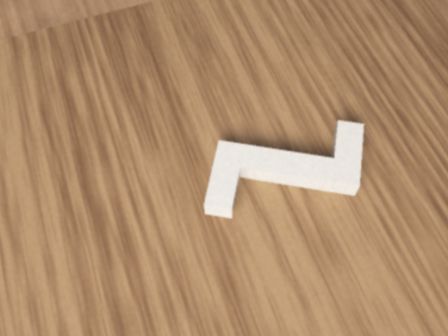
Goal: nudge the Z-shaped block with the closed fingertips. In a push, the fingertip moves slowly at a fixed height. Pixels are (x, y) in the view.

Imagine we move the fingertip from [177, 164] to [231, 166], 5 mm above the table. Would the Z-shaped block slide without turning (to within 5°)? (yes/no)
yes
